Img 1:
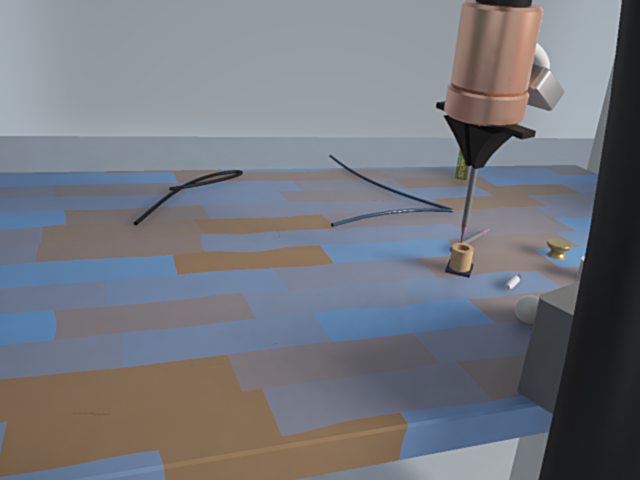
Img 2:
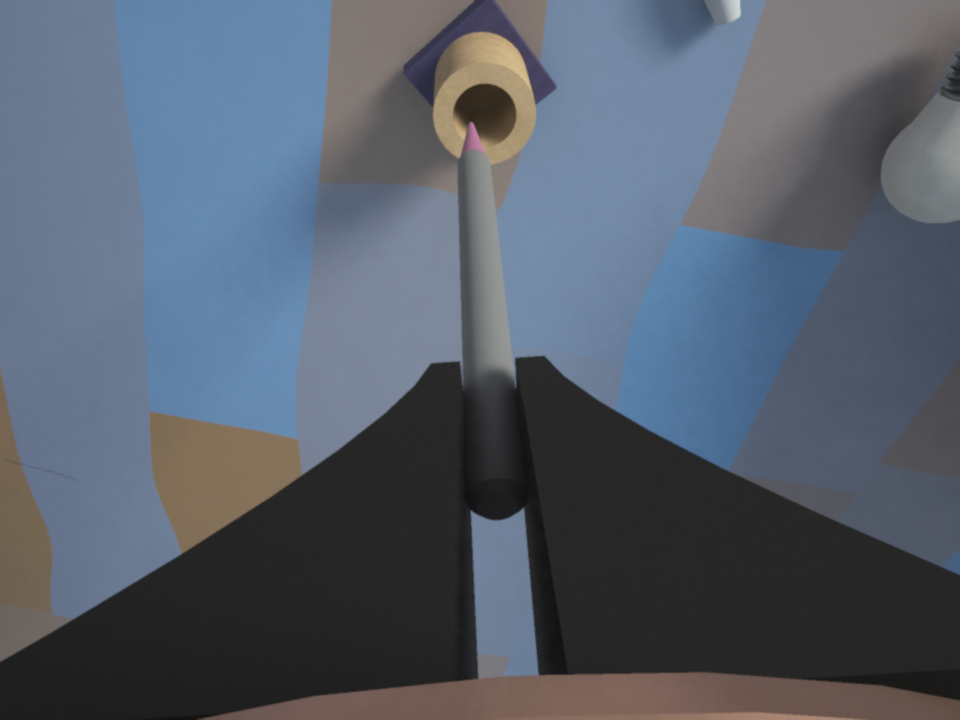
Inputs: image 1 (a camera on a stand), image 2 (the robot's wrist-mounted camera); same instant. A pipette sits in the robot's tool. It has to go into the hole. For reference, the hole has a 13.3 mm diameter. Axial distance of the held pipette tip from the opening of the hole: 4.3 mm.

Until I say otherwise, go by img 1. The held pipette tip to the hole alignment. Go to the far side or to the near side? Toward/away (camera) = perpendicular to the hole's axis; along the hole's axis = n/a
Near side
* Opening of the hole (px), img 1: (462, 247)
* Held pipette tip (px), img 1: (461, 242)
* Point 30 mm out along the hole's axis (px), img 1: (467, 221)
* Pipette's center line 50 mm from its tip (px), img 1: (469, 197)
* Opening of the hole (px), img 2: (484, 116)
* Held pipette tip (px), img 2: (471, 124)
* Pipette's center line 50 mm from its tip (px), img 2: (479, 249)
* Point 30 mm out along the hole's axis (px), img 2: (491, 178)
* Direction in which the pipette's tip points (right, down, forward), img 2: [-0.04, -0.63, 0.77]
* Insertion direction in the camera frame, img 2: [-0.03, -0.63, 0.77]
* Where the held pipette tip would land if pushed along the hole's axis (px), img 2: (470, 117)
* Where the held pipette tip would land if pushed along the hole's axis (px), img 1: (460, 246)
